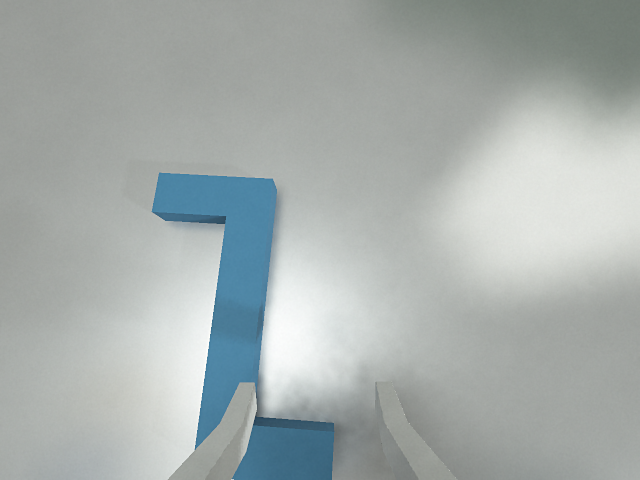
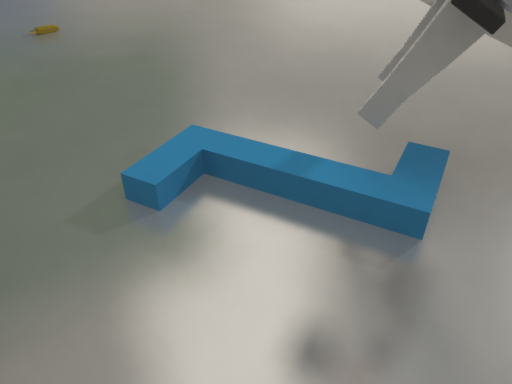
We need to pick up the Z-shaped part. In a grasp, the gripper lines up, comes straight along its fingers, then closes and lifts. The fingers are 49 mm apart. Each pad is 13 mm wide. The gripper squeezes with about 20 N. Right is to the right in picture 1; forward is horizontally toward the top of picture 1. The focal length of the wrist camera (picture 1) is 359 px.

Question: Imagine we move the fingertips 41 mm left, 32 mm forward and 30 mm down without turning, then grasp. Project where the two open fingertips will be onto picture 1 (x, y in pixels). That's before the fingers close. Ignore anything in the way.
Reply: (190, 318) and (285, 317)

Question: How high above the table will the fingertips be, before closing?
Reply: 13 mm

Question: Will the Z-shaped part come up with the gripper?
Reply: Yes.

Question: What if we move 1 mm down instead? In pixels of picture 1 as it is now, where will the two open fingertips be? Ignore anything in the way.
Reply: (256, 395) and (375, 394)

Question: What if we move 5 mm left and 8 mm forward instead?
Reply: (243, 375) and (361, 374)

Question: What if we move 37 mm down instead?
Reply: (270, 382) and (366, 381)

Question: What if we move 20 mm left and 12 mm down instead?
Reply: (216, 391) and (327, 390)

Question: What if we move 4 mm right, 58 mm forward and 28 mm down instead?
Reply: (277, 268) and (371, 267)

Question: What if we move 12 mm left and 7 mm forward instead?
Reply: (227, 377) and (345, 376)

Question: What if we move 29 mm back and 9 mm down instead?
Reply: (257, 466) and (375, 466)

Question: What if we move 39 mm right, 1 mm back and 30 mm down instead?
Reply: (347, 386) and (448, 385)
